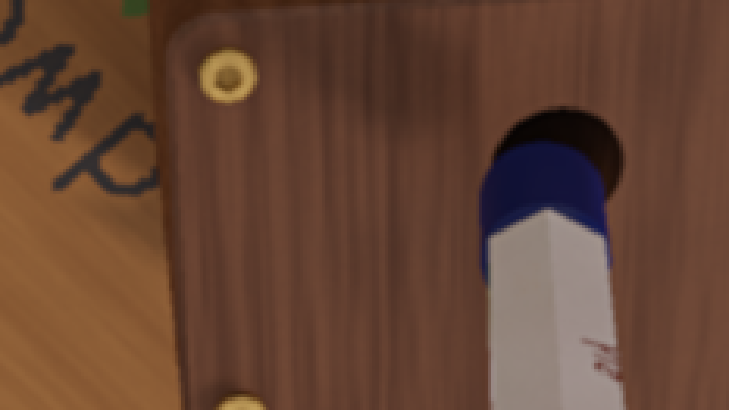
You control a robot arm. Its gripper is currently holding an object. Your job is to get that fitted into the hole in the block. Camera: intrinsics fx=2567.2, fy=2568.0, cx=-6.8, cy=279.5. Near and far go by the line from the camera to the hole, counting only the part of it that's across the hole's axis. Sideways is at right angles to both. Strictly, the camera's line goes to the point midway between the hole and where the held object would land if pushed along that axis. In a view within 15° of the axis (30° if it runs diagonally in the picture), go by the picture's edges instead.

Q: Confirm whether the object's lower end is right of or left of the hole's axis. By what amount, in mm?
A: 2.2 mm left

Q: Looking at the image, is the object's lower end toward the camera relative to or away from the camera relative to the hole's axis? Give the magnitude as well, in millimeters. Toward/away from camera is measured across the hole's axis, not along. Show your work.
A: Leading end at (540, 192), hole at (556, 167)
Gap along the axis ≈ 7.6 mm
Pushed straight in, it lands at (526, 156)
Its miss has a component of 22.3 px toward the camera
Scale that way ≈ 9.66 px/mm
Offset = 22.3 / 9.66 = 2.3 mm
=> 2.3 mm toward

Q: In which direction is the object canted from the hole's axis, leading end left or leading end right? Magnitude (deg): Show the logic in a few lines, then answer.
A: Leading end at (540, 192)
30 mm back along its center line: (552, 364)
If it were straight, that would be at (608, 361)
The difference has a component of 52.0 px left
At about 12.95 px/mm, that's 52.0 / 12.95 = 4.0 mm
Its back end leans asin(4.0 / 30) = 8° that way, so its leading end points right
=> 8 deg right
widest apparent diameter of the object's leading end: 101 px
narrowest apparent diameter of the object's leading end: 88 px
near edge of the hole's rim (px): (534, 112)
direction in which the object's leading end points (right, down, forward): [0.15, -0.48, 0.86]
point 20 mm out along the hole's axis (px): (599, 270)
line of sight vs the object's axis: 27 deg
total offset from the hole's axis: 3.2 mm
